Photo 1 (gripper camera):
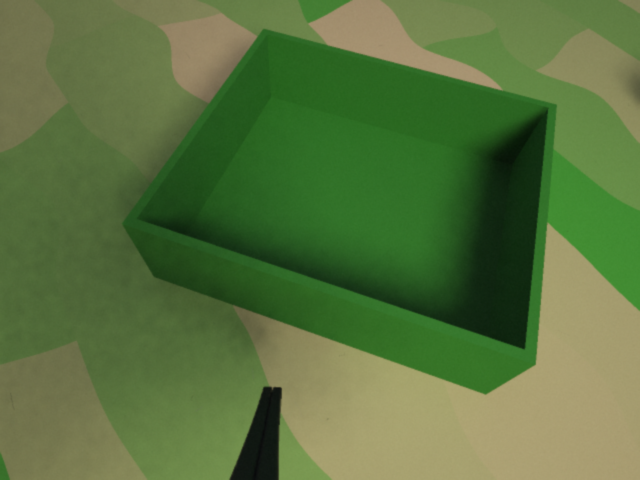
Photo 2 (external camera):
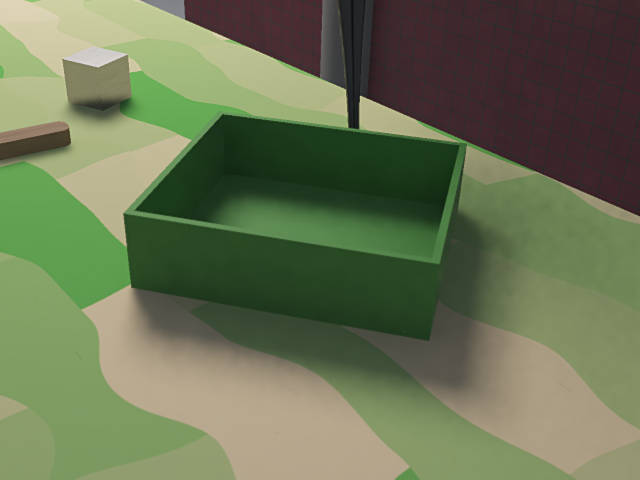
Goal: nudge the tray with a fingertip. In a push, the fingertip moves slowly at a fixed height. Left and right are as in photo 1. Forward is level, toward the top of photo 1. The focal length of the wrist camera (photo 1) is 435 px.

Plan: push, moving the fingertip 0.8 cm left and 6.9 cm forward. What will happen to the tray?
It slides, and turns clockwise by about 15° (seen from above).

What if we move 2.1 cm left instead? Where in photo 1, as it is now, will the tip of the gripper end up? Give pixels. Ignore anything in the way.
[213, 392]

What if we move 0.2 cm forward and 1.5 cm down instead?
[274, 397]

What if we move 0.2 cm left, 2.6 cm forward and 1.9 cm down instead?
[272, 340]

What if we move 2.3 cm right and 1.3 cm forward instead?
[334, 358]

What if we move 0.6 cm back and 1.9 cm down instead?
[273, 421]

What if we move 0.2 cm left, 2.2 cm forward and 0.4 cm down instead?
[270, 337]

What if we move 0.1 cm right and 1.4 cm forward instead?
[276, 356]
